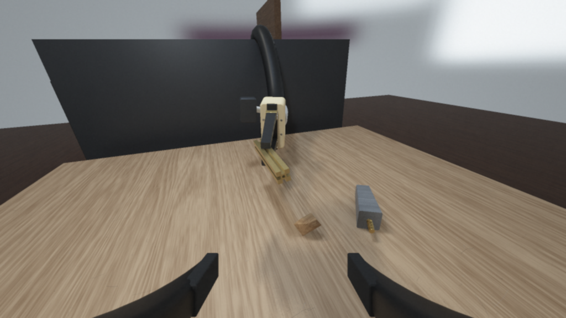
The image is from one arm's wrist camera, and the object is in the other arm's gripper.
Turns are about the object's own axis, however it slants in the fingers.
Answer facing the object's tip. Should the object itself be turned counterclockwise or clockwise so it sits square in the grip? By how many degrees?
8° clockwise
